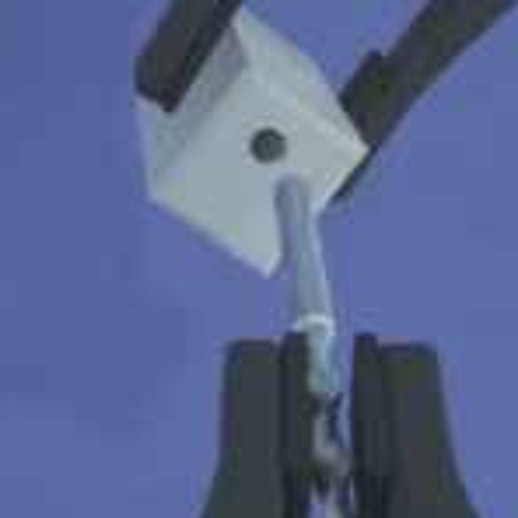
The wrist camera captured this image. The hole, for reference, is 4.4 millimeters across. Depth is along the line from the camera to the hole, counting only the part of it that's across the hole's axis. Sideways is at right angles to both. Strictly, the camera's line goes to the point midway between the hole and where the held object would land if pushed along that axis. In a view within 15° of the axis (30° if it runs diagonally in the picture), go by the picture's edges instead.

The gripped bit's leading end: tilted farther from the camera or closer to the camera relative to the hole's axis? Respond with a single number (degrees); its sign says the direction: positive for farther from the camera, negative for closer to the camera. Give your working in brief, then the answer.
Leading end at (291,190)
50 mm back along its center line: (336,487)
If it were straight, that would be at (374,393)
The difference has a component of 79.1 px farther from the camera
At about 11.57 px/mm, that's 79.1 / 11.57 = 6.8 mm
Its rear end leans asin(6.8 / 50) = 8° that way, so its leading end points closer to the camera
Answer: -8
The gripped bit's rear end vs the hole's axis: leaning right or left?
left
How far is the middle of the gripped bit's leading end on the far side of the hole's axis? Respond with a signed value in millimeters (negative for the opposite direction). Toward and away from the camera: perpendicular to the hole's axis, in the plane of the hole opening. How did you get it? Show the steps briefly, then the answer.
Leading end at (291,190), hole at (268,147)
Gap along the axis ≈ 22.0 mm
Pushed straight in, it lands at (268,134)
Its miss has a component of 11.8 px closer to the camera
Scale that way ≈ 8.19 px/mm
Offset = 11.8 / 8.19 = 1.4 mm
Answer: -1.4
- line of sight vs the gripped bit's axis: 28 degrees
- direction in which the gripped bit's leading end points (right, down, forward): [-0.04, -0.57, 0.82]
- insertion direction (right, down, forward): [-0.09, -0.42, 0.90]
